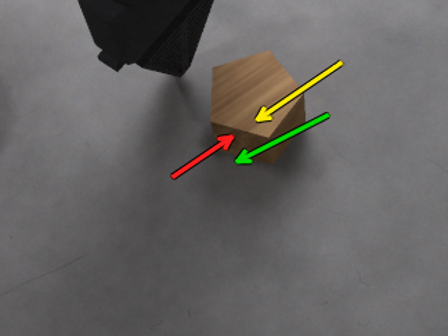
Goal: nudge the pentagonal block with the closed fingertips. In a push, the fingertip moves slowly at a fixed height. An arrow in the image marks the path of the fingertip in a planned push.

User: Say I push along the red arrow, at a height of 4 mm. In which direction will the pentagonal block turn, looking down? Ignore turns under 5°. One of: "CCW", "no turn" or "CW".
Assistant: no turn
